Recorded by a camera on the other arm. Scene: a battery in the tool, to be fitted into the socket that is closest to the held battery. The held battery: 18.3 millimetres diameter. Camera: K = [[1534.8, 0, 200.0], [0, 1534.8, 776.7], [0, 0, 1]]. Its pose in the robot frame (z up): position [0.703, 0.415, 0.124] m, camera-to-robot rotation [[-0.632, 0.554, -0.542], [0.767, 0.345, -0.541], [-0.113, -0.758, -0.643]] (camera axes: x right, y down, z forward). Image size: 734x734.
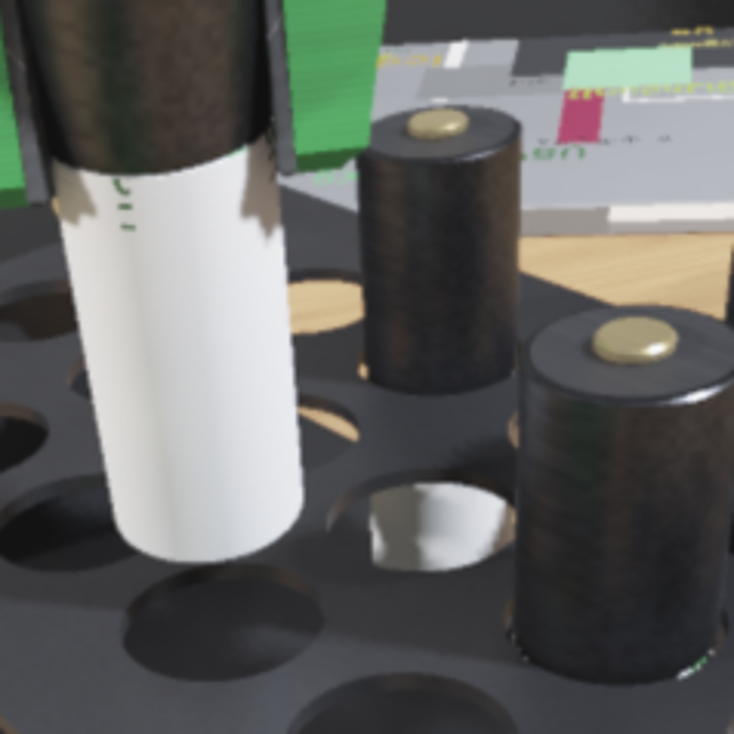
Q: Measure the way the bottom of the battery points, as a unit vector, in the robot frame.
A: [-0.08, -0.07, -0.99]

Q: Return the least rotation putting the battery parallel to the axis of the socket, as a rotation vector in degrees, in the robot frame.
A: [4, -4, 0]

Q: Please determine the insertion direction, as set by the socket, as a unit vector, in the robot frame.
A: [0.00, 0.00, -1.00]

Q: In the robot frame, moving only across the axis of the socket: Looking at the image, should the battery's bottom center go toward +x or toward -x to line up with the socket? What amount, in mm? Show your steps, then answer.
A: Move to the right ≈ -0.1 mm, along [-0.68, 0.73, 0.00]
Move away from the viewer ≈ -8.7 mm, along [-0.73, -0.68, 0.00]
x: -0.1 × -0.68 + -8.7 × -0.73 = 6.4 mm
Answer: +x, 6.4 mm

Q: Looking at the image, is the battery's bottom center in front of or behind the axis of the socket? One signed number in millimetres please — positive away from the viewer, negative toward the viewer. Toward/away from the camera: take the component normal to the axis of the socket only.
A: 8.7

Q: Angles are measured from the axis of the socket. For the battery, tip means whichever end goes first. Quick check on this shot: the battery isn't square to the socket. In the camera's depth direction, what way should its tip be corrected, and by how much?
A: Toward the camera, 6°

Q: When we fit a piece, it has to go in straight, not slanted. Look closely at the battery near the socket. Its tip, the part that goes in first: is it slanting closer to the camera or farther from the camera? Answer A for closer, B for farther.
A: B
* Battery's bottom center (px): (208, 506)
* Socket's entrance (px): (222, 619)
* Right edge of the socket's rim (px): (325, 605)
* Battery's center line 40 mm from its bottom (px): (155, 94)
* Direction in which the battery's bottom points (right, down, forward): [0.11, 0.69, 0.72]
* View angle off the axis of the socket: 56 deg

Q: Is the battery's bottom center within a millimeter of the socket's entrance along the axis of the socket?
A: No
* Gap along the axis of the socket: 7.4 mm
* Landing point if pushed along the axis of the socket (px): (217, 570)
